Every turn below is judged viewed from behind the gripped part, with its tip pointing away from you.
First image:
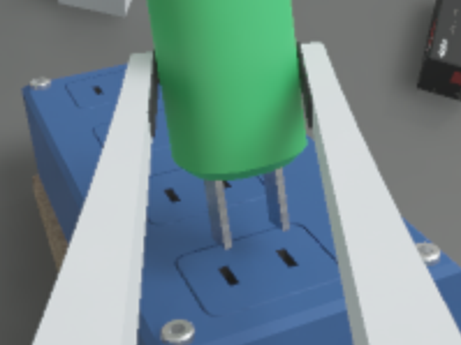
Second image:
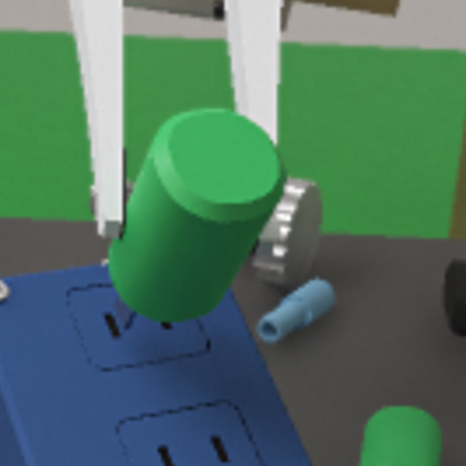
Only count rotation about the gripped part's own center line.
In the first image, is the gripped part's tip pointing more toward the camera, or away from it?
away
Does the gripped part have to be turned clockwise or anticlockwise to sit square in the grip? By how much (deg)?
clockwise, 23°
